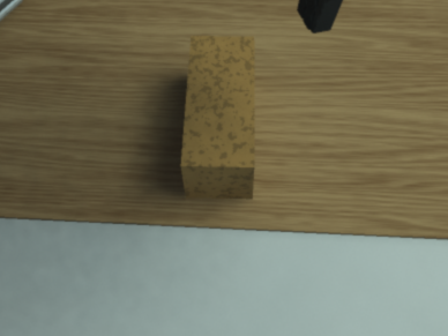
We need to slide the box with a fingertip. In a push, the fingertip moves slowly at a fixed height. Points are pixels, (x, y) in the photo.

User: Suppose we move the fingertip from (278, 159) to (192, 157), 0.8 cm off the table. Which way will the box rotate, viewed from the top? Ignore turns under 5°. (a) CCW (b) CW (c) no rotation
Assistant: b
